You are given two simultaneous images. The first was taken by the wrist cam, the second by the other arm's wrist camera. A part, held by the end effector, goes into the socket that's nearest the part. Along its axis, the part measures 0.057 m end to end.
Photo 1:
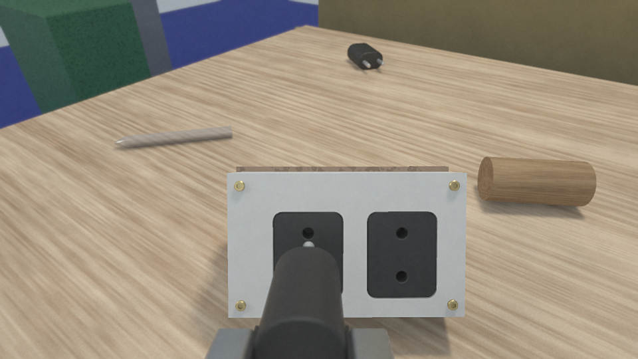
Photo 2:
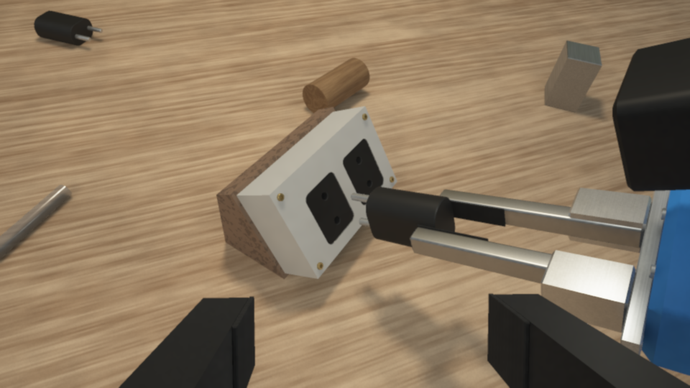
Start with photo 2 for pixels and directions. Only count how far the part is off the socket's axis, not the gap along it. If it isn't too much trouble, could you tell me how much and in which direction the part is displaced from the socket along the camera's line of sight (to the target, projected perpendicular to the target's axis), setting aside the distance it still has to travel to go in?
1.2 mm away from the camera
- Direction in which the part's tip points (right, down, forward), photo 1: [0.00, -0.22, 0.98]
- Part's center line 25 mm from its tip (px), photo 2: [392, 215]
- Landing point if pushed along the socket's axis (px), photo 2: [332, 208]
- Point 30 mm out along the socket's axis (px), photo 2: [368, 208]
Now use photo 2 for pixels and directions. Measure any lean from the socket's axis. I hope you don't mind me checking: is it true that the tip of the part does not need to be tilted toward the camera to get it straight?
Yes
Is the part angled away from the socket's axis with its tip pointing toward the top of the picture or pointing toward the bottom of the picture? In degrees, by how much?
8.2 degrees up
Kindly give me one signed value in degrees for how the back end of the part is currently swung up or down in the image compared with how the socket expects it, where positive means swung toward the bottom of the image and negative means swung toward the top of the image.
+8.2°
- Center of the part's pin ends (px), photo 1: [308, 270]
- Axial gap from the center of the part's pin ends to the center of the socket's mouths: 19.8 mm
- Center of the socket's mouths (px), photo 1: [308, 255]
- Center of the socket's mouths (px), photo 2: [331, 208]
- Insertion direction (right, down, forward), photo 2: [-0.74, 0.01, 0.67]
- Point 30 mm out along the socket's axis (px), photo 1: [305, 275]
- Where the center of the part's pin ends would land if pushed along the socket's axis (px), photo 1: [310, 257]
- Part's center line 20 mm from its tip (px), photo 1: [306, 297]
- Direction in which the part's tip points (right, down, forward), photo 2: [-0.80, -0.14, 0.59]
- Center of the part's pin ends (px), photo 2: [356, 208]
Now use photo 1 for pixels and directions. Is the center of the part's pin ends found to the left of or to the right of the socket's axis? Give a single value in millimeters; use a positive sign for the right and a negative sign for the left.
0.8
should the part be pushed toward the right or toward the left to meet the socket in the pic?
toward the left
